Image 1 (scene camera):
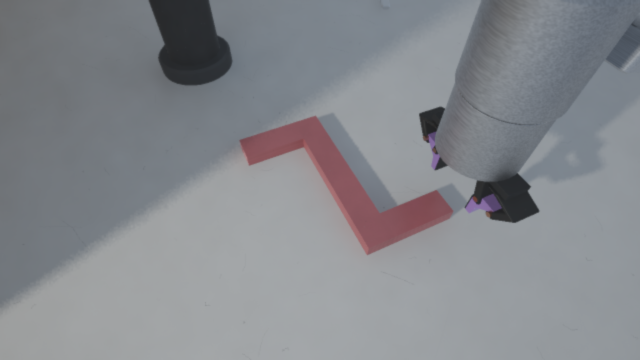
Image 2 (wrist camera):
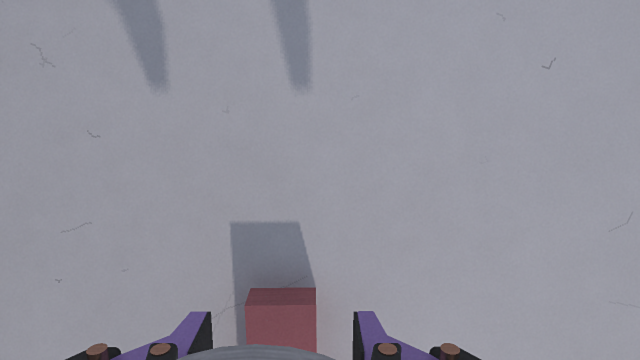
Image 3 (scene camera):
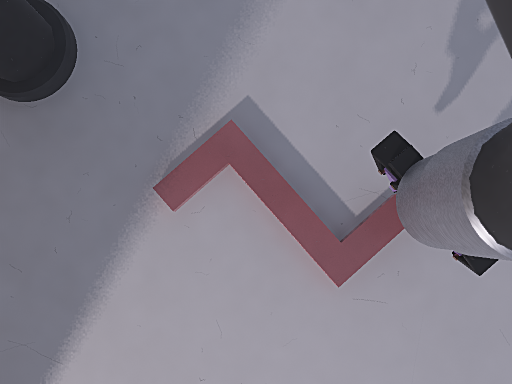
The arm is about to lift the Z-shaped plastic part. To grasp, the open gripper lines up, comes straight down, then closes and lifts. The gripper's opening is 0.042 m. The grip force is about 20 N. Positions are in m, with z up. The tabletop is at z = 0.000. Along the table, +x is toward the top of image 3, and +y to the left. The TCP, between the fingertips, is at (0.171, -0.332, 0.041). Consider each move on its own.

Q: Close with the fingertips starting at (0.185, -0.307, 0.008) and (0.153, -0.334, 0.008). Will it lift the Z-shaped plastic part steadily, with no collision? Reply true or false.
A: true

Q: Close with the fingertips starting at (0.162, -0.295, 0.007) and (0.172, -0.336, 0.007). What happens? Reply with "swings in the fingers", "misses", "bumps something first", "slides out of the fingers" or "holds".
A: bumps something first

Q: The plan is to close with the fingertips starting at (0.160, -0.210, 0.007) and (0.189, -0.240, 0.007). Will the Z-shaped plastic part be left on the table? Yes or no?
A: No
